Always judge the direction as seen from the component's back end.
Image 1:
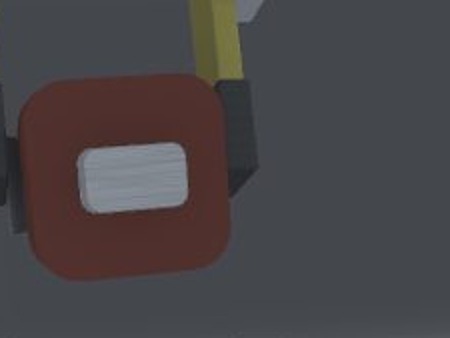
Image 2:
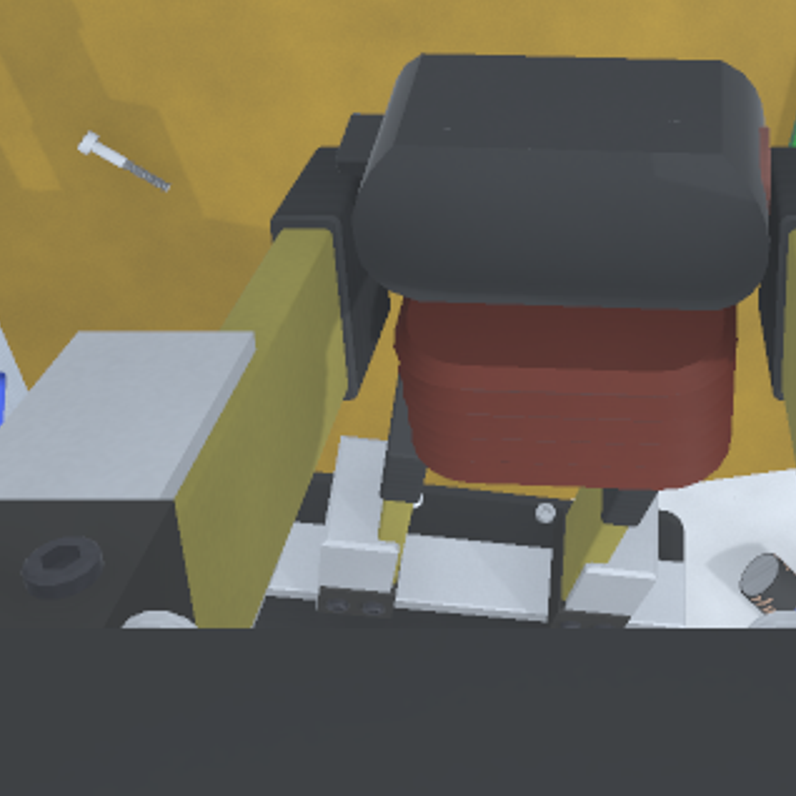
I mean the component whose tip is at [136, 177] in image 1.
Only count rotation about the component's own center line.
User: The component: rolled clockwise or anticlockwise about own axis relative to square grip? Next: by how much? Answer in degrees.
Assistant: clockwise, 3°
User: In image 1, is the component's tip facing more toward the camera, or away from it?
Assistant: toward
